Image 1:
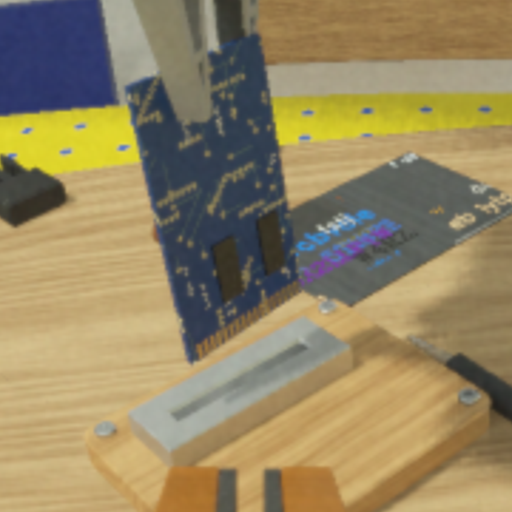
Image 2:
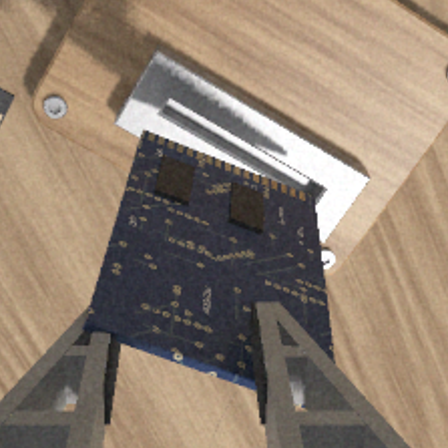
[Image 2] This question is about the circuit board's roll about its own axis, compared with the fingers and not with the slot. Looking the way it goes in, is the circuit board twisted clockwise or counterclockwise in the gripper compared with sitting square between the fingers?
It's twisted clockwise in the gripper.

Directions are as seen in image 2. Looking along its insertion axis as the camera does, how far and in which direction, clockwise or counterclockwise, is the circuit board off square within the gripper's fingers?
It's 21.1° clockwise off square in the fingers.

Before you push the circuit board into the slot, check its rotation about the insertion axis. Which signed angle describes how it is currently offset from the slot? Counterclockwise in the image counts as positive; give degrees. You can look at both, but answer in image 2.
+9.2°

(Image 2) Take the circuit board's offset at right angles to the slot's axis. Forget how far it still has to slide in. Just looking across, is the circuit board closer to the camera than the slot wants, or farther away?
closer

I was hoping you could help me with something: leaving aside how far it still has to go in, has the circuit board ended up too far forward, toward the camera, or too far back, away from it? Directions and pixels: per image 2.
forward

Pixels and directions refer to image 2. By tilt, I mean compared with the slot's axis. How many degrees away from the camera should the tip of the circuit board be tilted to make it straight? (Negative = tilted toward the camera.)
5.0°

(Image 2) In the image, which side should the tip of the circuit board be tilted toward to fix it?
Left

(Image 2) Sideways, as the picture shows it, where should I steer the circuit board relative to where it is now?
Further right

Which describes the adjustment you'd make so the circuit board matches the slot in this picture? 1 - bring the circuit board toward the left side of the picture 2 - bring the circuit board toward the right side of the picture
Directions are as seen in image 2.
2
